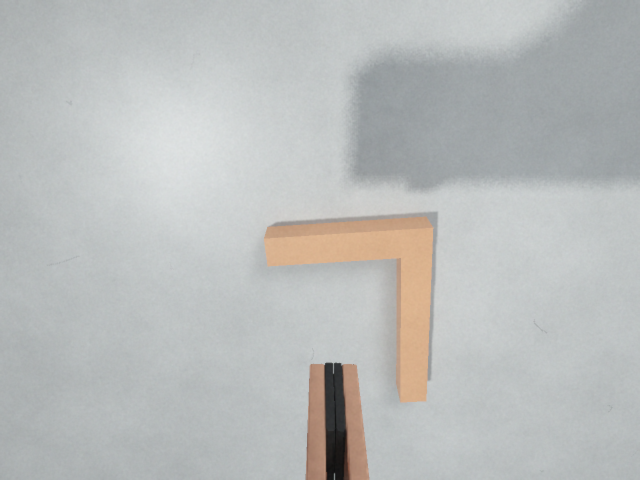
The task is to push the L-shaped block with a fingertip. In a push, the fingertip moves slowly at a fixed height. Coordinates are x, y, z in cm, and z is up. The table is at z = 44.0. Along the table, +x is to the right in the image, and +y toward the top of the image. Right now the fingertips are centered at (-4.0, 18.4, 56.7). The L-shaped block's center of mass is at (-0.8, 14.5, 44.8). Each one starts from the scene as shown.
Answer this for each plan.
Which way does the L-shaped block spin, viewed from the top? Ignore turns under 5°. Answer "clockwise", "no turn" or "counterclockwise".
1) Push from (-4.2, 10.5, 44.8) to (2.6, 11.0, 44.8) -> counterclockwise
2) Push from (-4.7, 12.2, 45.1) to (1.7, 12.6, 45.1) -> counterclockwise
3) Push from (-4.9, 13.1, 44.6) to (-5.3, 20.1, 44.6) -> clockwise
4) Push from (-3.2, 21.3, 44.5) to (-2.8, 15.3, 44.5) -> counterclockwise
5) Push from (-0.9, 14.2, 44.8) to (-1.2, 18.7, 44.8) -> no turn
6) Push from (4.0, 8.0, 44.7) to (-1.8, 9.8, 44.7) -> clockwise
